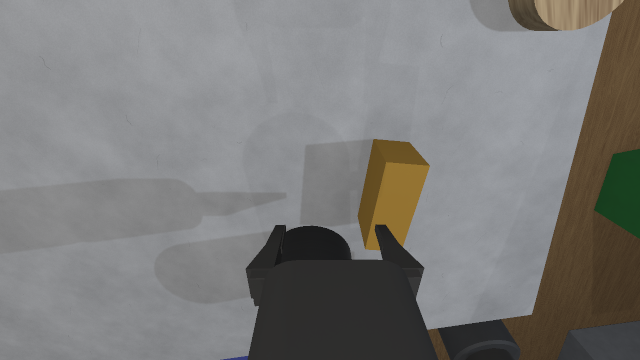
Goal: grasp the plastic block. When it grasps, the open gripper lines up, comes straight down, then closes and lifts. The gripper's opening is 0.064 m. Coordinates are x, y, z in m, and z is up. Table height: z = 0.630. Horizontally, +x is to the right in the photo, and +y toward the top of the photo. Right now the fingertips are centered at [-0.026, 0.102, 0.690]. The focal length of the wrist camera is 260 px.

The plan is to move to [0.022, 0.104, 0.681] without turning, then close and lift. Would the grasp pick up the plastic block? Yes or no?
No

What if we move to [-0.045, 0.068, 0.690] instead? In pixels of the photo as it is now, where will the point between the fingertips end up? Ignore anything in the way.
[305, 261]

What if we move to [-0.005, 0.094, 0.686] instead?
[358, 231]

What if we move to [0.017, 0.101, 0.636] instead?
[375, 189]

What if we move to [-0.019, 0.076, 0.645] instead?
[336, 218]

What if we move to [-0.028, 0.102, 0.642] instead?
[326, 192]

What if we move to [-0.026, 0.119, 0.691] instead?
[331, 208]

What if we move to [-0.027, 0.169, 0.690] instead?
[331, 138]

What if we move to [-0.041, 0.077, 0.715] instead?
[309, 279]
